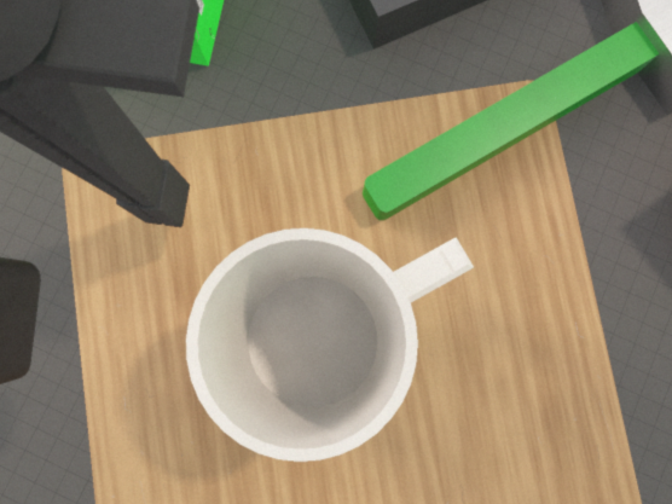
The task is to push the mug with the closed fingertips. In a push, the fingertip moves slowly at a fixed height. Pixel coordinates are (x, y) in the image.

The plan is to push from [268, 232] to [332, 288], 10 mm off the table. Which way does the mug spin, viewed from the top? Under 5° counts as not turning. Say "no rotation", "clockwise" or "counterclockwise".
clockwise
